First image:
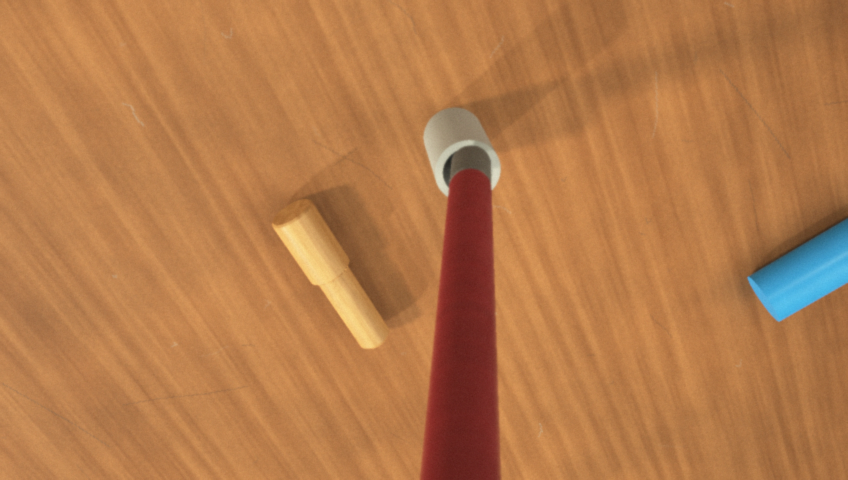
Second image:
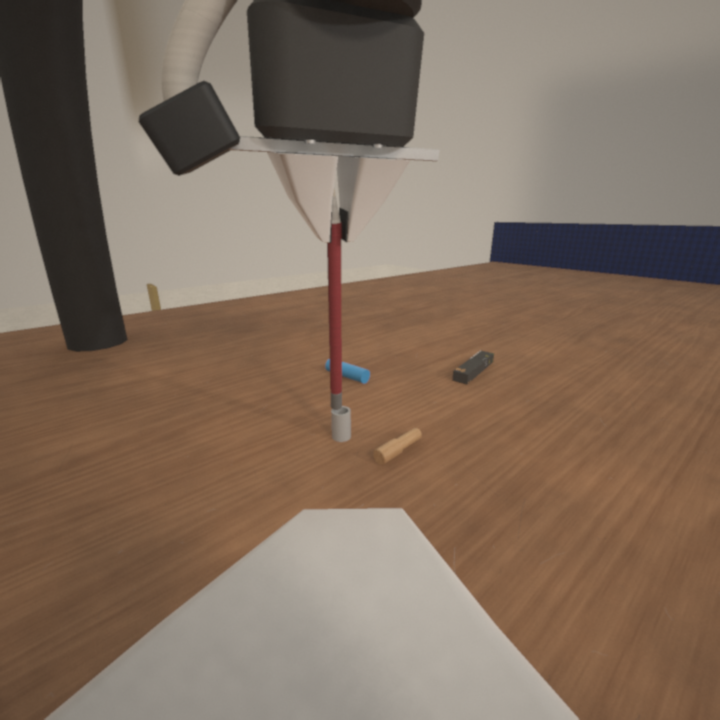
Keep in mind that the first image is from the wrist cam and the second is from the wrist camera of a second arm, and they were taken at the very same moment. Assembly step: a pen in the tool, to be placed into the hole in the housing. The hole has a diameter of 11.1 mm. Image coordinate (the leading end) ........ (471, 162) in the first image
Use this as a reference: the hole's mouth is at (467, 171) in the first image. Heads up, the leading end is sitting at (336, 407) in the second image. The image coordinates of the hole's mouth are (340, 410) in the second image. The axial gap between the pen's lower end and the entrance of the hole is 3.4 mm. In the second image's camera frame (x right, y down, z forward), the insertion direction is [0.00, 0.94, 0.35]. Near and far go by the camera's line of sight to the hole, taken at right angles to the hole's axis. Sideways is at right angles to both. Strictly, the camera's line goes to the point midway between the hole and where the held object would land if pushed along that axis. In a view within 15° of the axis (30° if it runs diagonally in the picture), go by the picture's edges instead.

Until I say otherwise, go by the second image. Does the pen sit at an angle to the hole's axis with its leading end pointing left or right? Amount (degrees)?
0.5° left
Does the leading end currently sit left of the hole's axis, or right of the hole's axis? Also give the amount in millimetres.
3.4 mm left
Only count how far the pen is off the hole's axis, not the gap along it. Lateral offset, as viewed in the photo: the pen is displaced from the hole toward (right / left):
Left
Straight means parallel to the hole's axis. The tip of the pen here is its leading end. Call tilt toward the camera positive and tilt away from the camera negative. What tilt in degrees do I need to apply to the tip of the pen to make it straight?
+10.2°
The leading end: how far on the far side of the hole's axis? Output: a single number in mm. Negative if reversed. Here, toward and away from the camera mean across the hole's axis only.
-0.8
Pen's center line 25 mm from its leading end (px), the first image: (469, 209)
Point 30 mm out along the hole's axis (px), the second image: (340, 373)
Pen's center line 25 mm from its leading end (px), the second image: (335, 379)
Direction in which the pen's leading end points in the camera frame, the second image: [-0.02, 0.86, 0.51]
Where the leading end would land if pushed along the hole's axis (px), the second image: (336, 411)
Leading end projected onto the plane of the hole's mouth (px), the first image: (468, 156)
